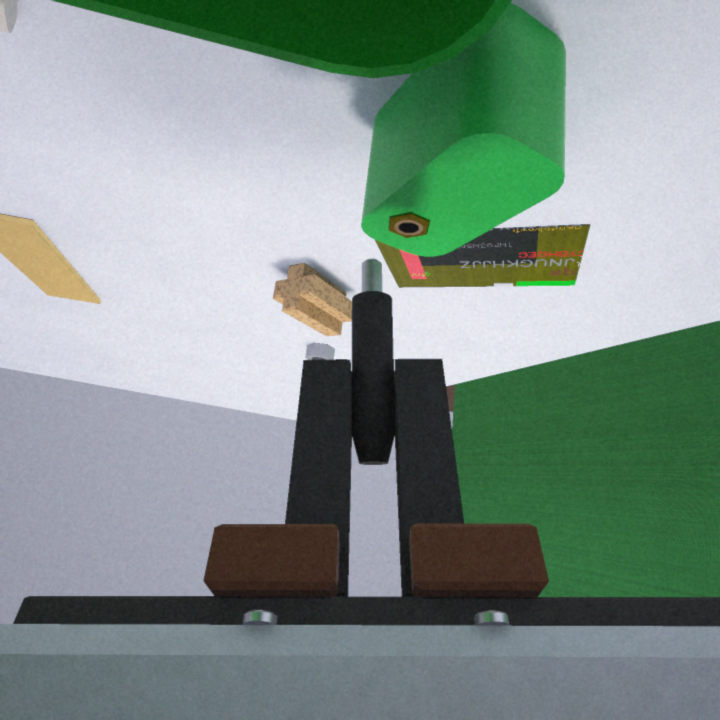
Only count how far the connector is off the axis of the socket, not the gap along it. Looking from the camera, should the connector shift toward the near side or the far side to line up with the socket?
Far side
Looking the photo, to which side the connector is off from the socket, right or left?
Left
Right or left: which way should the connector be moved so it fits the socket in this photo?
right
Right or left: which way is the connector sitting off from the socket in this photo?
left
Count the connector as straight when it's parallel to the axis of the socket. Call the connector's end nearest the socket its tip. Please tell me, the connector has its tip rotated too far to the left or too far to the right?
Too far to the left.
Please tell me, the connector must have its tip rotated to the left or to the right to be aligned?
To the right.
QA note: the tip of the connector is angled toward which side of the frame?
Left
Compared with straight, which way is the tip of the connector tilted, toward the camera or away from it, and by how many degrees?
Away from the camera, 3°
